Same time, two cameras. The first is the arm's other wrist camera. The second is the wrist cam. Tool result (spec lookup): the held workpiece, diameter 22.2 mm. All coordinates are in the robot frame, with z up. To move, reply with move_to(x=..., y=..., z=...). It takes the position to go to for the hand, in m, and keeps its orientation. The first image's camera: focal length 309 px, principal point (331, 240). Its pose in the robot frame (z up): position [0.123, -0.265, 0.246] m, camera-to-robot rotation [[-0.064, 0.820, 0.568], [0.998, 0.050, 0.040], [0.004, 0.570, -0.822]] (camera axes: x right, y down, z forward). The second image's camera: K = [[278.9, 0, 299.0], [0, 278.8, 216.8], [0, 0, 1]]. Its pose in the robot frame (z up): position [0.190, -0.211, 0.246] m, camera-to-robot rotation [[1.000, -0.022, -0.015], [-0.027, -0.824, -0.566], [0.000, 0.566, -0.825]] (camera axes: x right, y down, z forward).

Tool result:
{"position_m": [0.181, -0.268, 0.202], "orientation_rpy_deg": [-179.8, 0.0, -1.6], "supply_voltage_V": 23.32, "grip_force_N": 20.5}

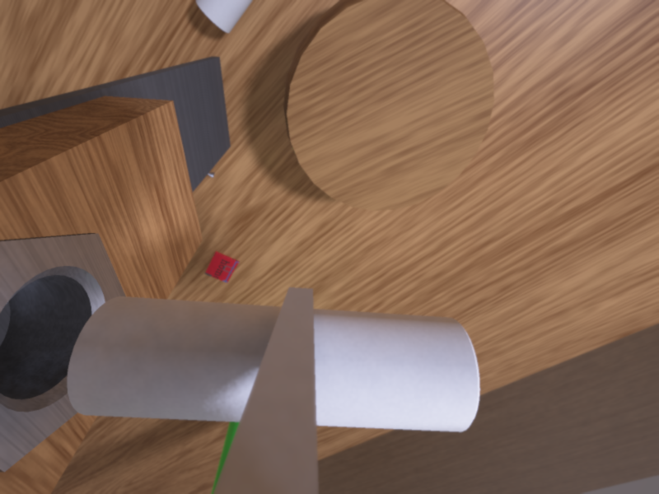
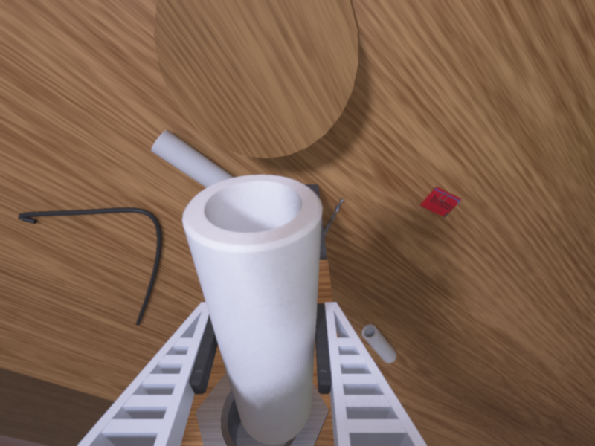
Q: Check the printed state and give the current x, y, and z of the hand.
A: [0.181, -0.268, 0.202]
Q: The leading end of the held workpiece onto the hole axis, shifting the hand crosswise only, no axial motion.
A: move_to(x=0.176, y=-0.268, z=0.202)
